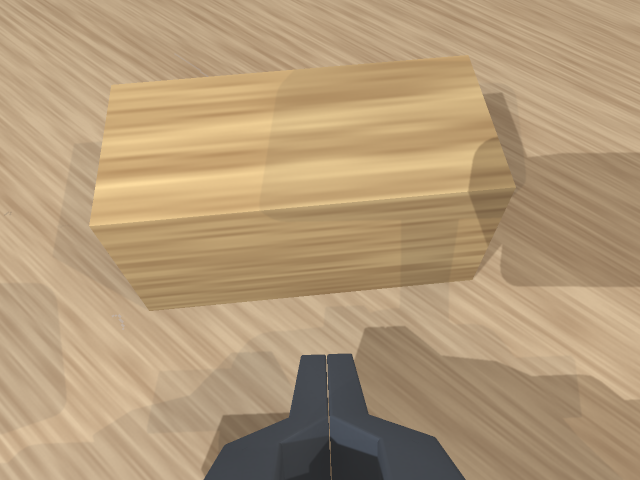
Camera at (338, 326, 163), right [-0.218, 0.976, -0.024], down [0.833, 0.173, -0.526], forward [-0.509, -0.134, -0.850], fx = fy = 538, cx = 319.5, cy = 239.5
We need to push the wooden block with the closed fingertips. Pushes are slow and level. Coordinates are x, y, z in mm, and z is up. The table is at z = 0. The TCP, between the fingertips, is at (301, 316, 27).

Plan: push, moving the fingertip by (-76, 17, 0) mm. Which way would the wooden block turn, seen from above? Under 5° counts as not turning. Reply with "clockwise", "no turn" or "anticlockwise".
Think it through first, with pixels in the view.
The push goes from (327, 391) to (431, 170).
In the view, it goes mostly up.
The center of mass is at (302, 188).
The push's line passes right of the center of mass.
Pushing up, right of the center of mass, turns it counterclockwise.
Answer: anticlockwise

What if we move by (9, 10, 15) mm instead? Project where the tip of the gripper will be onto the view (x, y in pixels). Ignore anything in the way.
(364, 422)

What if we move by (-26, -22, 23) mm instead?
(262, 243)

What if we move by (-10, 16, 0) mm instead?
(395, 367)

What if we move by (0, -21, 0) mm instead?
(249, 374)

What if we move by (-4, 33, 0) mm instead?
(461, 405)
